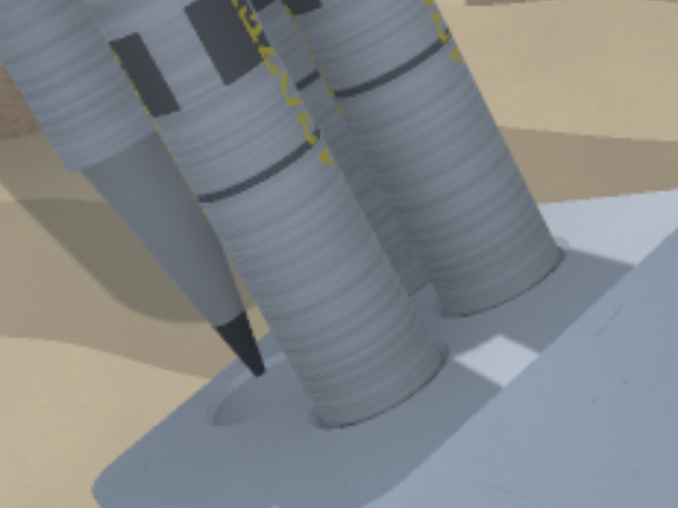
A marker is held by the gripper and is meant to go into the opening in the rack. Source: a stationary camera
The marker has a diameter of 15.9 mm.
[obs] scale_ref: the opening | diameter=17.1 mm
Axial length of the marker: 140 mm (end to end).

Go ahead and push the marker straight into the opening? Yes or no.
Yes. It's lined up and straight, so slide it straight in.
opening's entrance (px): (268, 383)
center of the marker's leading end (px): (260, 373)
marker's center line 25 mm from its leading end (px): (164, 206)
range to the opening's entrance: 25.4 cm
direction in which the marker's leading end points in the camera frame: [0.46, 0.82, 0.35]
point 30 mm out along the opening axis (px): (152, 182)
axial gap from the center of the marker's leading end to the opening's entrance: 1.7 mm
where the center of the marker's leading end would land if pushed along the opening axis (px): (267, 384)
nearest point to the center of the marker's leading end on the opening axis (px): (262, 372)
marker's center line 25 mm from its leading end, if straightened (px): (164, 206)
